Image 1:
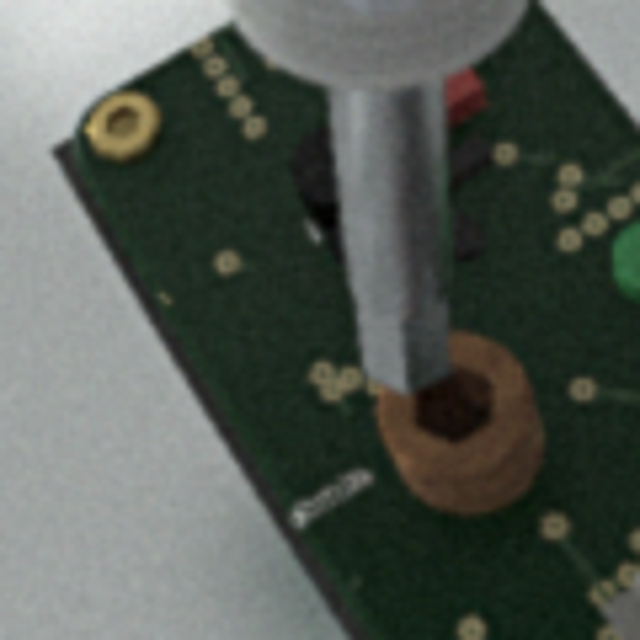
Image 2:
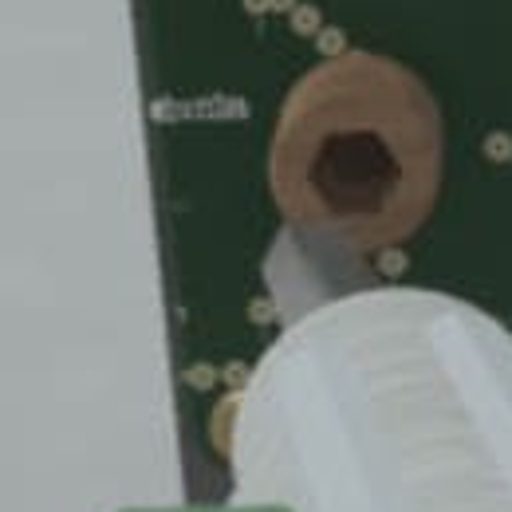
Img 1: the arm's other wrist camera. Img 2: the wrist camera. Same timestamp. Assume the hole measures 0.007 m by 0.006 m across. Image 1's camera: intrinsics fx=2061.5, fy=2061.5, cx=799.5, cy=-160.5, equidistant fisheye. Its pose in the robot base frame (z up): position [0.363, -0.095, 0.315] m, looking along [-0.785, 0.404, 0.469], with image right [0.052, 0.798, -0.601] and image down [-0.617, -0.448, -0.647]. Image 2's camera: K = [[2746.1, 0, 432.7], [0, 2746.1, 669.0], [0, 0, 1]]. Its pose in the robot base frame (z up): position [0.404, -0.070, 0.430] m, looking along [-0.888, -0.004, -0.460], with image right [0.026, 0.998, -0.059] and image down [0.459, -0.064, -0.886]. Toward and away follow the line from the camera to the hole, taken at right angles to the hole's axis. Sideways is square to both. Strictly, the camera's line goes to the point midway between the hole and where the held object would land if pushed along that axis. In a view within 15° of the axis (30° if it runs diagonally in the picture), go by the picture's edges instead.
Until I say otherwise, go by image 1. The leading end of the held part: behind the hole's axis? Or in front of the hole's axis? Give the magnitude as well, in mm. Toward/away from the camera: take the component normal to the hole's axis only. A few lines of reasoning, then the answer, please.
Image 1: tip at [407, 355], hole at [453, 403]
Image 2: tip at [312, 262], hole at [354, 173]
Let g be the gap along the axis, d the offset away from image 1's camera, and s the offset to the right in image 1
s ≈ -1.7 mm
In image 1 it looks 4.2 mm out along the axis: 0.38 g + 0.93 d + 0.01 s = 4.2
In image 2 it looks 6.1 mm out along the axis: 0.3 g - 0.95 d - 0.04 s = 6.1
Solving: g = 15.0 mm, d = -1.6 mm
Answer: 1.6 mm in front

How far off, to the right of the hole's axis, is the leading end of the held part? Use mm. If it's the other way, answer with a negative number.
-1.7

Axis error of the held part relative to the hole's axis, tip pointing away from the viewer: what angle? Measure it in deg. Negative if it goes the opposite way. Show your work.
Tip at [407, 355]
30 mm back along its center line: [385, 80]
If it were straight, that would be at [323, 153]
The difference has a component of 51.2 px away from the viewer
At about 15.29 px/mm, that's 51.2 / 15.29 = 3.3 mm
Its rear end leans asin(3.3 / 30) = 6° that way, so its tip points toward the viewer
Answer: -6

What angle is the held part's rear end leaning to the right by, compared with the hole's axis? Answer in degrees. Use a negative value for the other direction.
9
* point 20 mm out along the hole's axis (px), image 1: [411, 297]
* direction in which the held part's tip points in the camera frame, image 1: [-0.11, 0.72, 0.69]
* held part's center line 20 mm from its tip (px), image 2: [349, 345]
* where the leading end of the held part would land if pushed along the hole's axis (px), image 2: [326, 191]
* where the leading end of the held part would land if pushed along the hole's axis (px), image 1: [439, 430]
